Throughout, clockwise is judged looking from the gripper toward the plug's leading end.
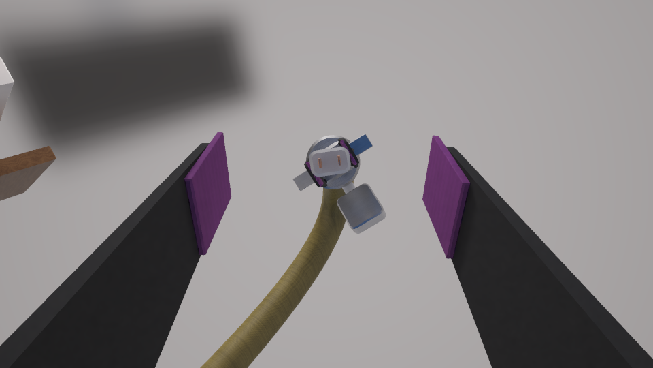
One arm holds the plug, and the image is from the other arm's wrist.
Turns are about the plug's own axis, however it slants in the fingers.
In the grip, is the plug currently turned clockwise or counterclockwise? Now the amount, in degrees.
counterclockwise, 24 deg
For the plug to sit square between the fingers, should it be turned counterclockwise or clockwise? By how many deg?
clockwise, 24 deg
